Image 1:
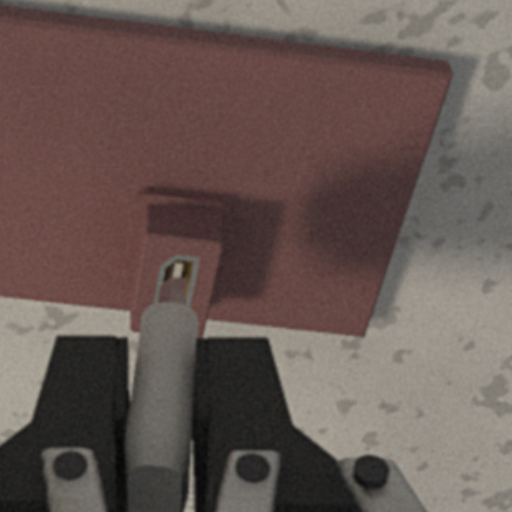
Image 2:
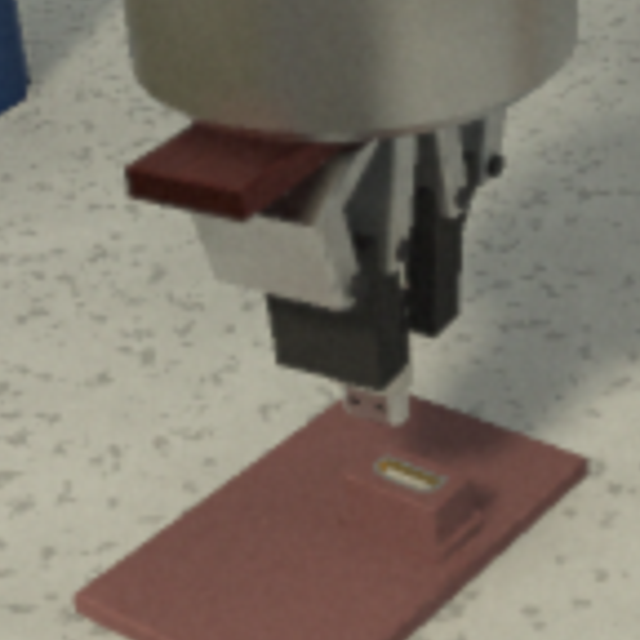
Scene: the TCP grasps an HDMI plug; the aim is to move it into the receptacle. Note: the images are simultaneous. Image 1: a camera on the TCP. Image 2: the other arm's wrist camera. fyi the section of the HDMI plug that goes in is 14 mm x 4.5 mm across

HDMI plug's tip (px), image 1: x=172, y=308
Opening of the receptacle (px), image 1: x=174, y=289
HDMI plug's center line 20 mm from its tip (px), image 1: x=165, y=390
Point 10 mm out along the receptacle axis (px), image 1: x=175, y=325
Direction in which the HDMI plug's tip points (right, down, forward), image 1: [0.09, -0.57, 0.82]
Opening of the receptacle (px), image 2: x=407, y=474
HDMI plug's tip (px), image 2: x=374, y=415
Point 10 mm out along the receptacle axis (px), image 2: x=405, y=435
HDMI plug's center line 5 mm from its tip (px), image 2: x=372, y=395
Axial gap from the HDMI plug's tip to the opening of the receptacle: 13 mm
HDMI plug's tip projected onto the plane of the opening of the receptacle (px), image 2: x=377, y=468
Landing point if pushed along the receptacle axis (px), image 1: x=172, y=261

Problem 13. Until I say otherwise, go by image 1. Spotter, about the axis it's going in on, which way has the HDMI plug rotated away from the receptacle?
Counterclockwise

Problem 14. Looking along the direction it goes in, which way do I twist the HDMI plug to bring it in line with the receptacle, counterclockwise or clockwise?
Twist it 7.6° clockwise.

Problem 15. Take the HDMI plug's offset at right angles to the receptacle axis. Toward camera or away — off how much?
7 mm toward the camera.

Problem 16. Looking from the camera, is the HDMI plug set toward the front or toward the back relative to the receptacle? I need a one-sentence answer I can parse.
It is set toward the front.

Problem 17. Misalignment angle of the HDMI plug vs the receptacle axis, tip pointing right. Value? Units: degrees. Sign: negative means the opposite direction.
3.7
